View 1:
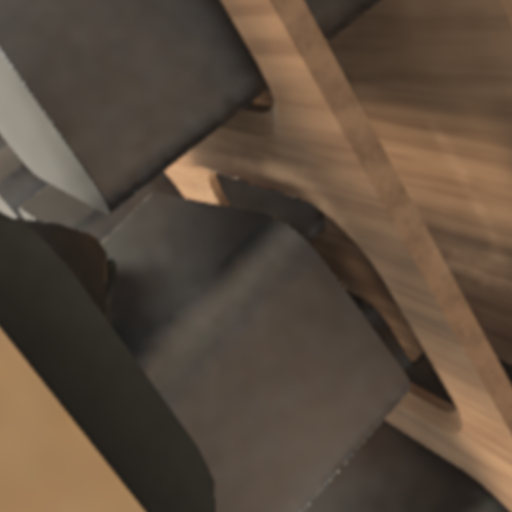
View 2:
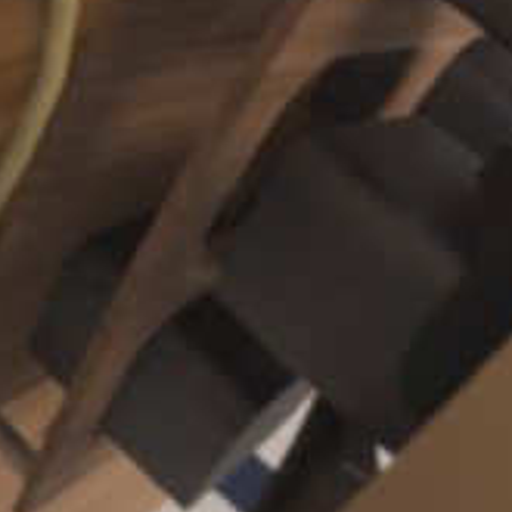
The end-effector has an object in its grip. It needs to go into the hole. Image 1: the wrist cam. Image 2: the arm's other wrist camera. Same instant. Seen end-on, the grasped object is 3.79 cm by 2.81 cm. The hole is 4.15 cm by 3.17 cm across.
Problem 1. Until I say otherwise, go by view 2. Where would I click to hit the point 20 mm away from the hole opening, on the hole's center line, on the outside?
[432, 238]
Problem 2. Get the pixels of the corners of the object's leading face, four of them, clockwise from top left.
[293, 131], [431, 110], [346, 247], [200, 307]
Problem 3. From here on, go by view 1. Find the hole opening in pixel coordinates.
[314, 291]
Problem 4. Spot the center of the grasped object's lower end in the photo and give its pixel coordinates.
[270, 286]
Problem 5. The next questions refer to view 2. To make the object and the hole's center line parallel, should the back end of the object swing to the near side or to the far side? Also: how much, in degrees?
Far side, 6.9°
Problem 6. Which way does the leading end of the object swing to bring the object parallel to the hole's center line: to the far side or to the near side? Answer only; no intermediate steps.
Near side
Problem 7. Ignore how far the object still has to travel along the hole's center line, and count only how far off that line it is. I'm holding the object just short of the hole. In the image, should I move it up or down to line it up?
up
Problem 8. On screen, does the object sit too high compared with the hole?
No
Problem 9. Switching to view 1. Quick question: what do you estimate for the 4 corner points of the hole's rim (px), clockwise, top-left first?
[187, 171], [342, 223], [467, 437], [296, 336]
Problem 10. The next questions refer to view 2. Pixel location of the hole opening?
[326, 145]
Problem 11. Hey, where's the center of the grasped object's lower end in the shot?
[324, 200]
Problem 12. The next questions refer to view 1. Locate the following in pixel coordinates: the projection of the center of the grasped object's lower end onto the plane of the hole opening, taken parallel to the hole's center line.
[300, 261]
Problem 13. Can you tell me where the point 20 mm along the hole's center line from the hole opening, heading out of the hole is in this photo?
[194, 393]
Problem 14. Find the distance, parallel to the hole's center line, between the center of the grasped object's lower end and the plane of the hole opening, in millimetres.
4.9 mm
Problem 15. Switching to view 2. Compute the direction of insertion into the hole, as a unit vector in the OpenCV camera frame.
[-0.76, -0.65, 0.10]
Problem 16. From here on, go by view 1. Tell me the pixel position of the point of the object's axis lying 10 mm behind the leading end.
[215, 344]
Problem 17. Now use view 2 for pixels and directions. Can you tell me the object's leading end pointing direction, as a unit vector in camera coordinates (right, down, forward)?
[-0.76, -0.61, 0.22]
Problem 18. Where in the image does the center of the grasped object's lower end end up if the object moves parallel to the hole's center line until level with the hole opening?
[299, 178]
